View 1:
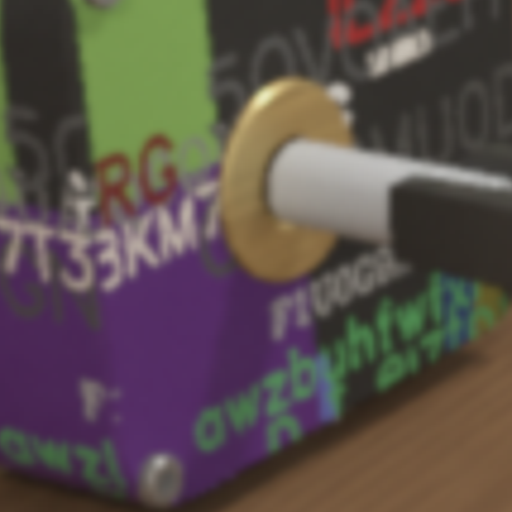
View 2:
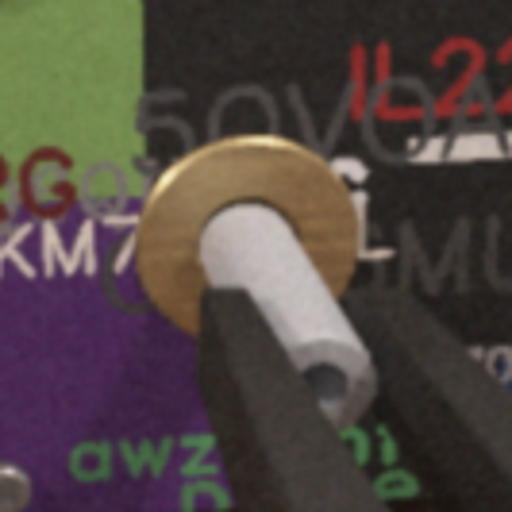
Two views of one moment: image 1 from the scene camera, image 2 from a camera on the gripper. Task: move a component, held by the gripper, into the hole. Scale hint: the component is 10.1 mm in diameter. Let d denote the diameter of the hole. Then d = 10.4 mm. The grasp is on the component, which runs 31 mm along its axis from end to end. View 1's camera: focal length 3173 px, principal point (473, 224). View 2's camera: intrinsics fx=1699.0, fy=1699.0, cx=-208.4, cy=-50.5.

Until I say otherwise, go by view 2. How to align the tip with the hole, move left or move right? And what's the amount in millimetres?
0.7 mm right
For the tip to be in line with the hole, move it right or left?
Right
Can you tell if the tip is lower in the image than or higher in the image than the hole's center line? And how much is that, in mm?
0.3 mm higher
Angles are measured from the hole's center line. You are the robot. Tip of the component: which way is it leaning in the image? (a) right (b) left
a
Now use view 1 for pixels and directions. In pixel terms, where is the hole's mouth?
(291, 182)
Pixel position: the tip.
(297, 182)
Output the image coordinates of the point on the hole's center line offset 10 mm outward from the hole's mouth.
(356, 193)
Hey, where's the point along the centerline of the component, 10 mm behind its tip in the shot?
(360, 195)
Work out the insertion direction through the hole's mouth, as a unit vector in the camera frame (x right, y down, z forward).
[-0.80, -0.15, 0.58]
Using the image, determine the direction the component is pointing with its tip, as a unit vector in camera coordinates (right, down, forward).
[-0.78, -0.16, 0.61]
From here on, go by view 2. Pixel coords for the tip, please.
(246, 248)
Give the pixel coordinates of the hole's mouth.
(249, 245)
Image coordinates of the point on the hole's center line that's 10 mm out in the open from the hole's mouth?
(274, 283)
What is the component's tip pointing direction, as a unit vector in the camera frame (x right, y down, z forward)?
[0.04, -0.23, 0.97]
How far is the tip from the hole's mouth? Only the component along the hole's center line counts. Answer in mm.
1.5 mm
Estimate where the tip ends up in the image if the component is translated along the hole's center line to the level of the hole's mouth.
(242, 242)
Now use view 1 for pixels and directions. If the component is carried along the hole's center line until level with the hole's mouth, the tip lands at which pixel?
(287, 181)
